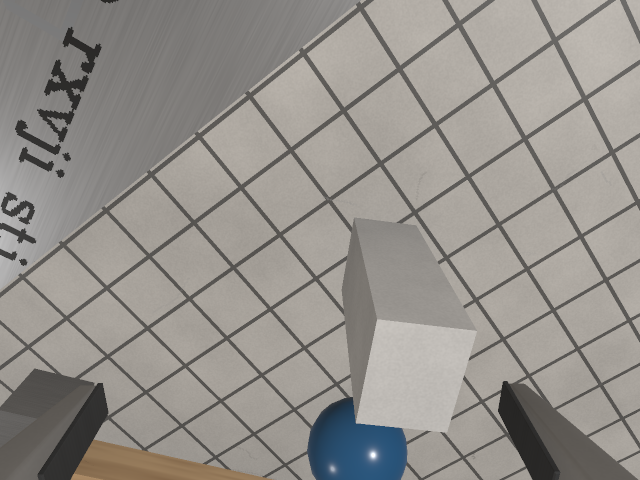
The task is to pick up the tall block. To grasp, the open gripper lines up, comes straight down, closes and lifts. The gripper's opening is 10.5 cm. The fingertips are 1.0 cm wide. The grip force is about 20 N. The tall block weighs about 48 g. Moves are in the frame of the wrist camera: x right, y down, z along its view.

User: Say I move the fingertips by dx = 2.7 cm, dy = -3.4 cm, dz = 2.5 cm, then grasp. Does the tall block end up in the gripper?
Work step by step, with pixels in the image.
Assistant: Open fingertips: (224, 266) and (554, 265)
Their height above the table: 3.1 cm
Way in: clear.
The fingers overlap it by 4.3 cm from their tips.
Width at the pads: 2.4 cm
Once gripped, the pads press on it head-on.
Weight: about 48 g
Center of mass: (391, 305), 1.2 cm horizontally from the middle of where it's gripped
The pads can hold that.
Answer: Yes.

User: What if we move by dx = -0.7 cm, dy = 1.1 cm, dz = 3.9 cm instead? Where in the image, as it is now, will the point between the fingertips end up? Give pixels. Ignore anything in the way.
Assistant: (288, 391)

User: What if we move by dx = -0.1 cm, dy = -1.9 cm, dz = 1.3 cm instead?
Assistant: (302, 317)

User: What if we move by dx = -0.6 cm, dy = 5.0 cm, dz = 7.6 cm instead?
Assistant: (296, 456)
